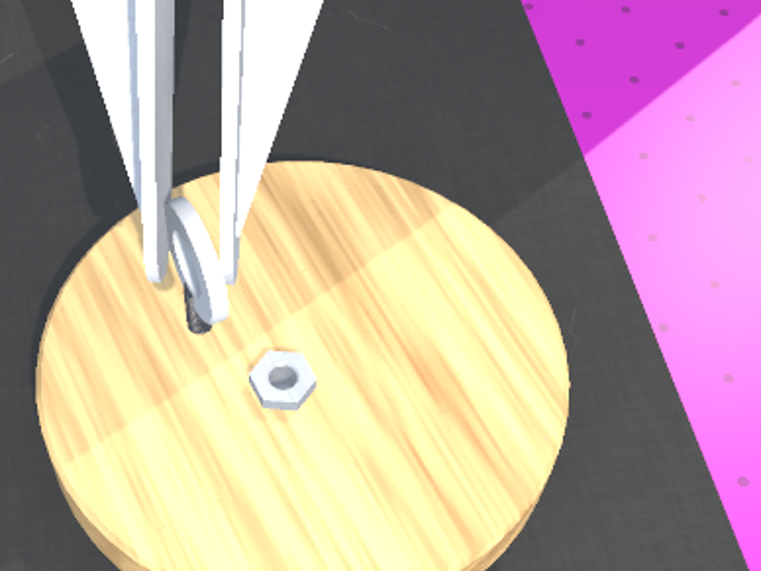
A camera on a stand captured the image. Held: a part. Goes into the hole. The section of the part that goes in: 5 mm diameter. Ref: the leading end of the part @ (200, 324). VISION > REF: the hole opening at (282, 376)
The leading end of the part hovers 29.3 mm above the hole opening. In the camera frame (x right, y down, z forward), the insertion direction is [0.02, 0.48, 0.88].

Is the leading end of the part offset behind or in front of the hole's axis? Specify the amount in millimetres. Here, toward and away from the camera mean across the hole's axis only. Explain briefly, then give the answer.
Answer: Tip at (200, 324), hole at (282, 376)
Gap along the axis ≈ 29.3 mm
Pushed straight in, it lands at (207, 405)
Its miss has a component of 26.9 px toward the viewer
Scale that way ≈ 4.11 px/mm
Offset = 26.9 / 4.11 = 6.5 mm
Answer: 6.5 mm in front

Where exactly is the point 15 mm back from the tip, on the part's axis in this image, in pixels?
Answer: (195, 274)

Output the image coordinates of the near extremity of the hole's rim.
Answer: (283, 388)

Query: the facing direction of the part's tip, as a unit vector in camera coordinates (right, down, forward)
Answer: [0.02, 0.48, 0.88]

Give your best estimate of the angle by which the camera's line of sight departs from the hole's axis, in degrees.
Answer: 32

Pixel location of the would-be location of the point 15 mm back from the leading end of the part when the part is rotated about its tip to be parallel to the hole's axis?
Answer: (195, 274)
